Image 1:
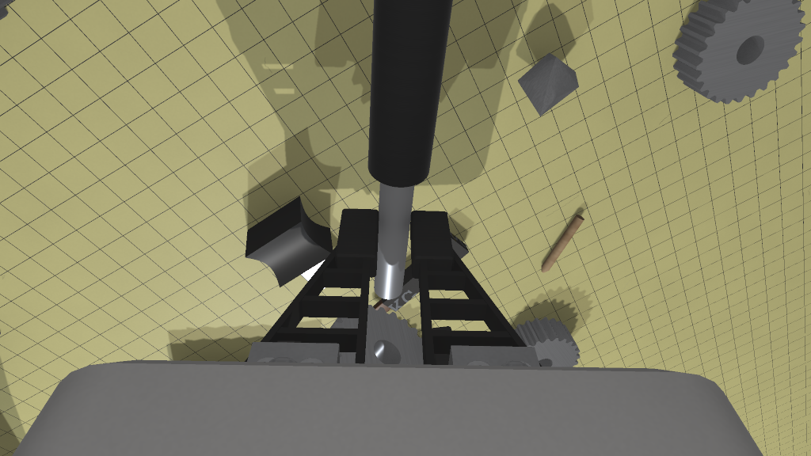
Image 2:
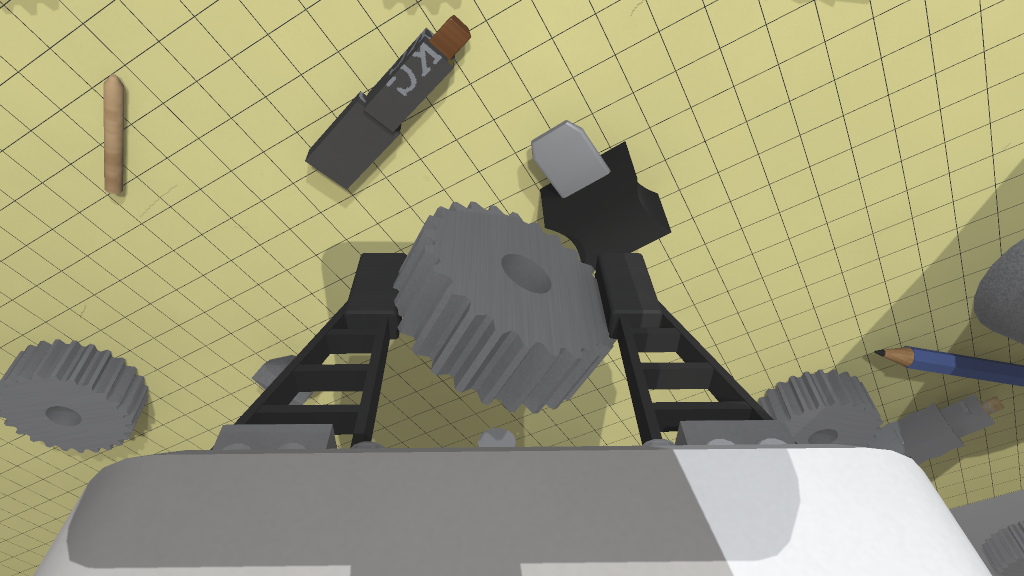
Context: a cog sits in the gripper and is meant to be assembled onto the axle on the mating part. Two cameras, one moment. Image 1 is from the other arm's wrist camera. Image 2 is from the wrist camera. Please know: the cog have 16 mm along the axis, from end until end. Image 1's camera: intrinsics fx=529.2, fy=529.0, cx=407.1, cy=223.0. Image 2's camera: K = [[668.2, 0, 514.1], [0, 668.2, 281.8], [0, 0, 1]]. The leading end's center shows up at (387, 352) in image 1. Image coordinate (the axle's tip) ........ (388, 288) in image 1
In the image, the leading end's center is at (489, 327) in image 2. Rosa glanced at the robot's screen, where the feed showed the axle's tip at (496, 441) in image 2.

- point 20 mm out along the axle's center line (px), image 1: (385, 324)
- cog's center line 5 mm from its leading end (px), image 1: (380, 360)
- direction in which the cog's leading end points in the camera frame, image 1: [0.52, -0.71, -0.48]
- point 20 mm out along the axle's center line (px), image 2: (496, 380)
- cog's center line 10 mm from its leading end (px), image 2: (511, 295)
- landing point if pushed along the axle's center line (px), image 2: (490, 445)
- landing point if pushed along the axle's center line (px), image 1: (393, 291)

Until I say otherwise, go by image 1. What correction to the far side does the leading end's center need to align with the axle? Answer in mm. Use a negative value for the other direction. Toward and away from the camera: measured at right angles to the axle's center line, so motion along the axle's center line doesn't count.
1.0

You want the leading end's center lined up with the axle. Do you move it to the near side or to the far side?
far side

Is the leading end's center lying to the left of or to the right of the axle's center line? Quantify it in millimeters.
1.8 mm right

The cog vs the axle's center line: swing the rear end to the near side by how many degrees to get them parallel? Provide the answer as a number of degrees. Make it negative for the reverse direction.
-10

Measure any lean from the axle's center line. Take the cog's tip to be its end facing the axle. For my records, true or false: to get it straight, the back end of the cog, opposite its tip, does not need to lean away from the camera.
False

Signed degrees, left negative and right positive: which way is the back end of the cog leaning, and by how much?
-26°

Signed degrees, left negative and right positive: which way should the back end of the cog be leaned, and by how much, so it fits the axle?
+26°

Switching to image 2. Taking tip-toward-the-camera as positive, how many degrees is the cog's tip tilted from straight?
-3 degrees

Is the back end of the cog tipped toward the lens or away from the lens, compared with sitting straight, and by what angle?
Toward the lens, 3°
